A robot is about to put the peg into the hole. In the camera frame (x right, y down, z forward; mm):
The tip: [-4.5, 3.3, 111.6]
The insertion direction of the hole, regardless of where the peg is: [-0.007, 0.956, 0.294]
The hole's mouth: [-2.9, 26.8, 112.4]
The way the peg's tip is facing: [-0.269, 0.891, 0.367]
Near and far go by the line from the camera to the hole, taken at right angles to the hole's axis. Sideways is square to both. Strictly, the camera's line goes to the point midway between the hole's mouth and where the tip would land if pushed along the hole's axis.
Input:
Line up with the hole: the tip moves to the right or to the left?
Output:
right

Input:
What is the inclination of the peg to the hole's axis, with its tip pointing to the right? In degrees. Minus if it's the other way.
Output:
-15

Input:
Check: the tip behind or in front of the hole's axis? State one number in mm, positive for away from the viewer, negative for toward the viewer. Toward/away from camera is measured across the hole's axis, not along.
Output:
6.2

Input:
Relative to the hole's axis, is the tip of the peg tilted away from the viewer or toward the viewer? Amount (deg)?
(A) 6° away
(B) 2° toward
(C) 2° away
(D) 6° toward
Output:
A
